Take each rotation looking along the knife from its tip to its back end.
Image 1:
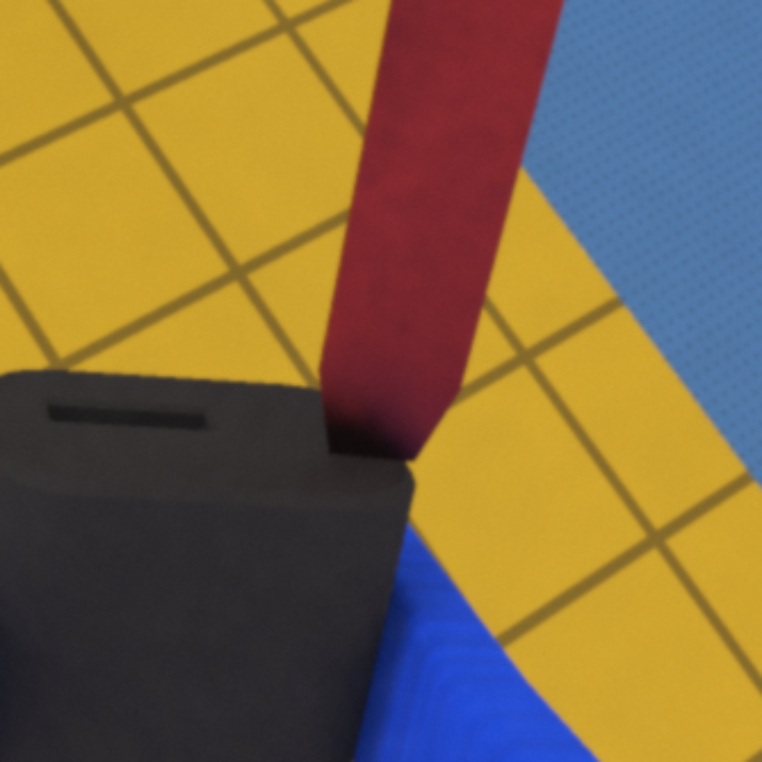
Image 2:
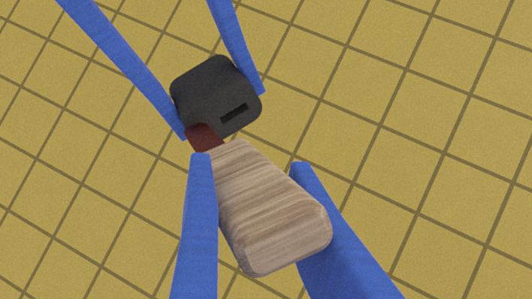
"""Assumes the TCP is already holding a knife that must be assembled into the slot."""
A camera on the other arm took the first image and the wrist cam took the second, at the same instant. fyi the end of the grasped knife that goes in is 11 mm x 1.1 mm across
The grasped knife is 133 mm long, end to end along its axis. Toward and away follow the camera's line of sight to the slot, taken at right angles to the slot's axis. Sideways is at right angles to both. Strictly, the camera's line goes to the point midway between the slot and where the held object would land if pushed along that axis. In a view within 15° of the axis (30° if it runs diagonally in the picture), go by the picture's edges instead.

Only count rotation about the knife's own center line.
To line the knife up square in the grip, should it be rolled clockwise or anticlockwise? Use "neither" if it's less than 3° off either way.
Anticlockwise
